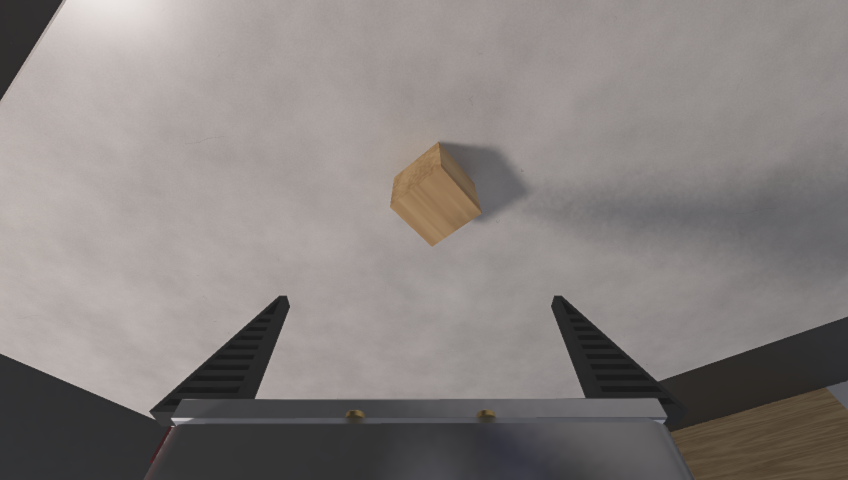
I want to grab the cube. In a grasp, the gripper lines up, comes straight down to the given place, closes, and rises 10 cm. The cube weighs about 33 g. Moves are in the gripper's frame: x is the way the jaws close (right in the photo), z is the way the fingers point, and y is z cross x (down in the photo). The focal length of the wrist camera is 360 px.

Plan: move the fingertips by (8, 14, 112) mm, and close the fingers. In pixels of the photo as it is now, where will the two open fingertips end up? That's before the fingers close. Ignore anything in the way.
(354, 194) and (510, 194)

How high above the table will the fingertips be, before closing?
4 mm

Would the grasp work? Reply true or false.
false

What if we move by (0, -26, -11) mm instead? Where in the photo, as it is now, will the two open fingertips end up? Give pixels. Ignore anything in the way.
(262, 269) and (579, 269)

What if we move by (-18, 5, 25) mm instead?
(267, 270) and (495, 270)

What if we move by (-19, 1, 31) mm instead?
(266, 254) and (491, 254)

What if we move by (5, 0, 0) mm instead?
(302, 301) and (565, 301)

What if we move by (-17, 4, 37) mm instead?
(278, 250) and (493, 251)

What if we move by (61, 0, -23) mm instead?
(447, 348) and (747, 348)

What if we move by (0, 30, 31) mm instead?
(319, 299) and (522, 299)
